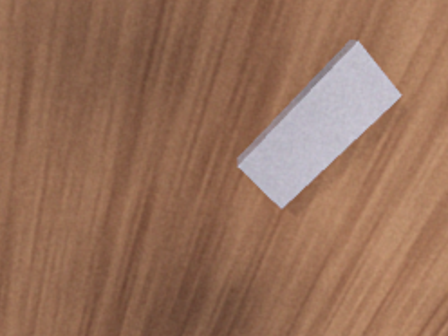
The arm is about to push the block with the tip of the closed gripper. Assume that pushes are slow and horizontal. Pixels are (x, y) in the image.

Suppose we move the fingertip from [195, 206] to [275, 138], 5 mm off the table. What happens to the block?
It slides, and turns clockwise by about 15° (seen from above).
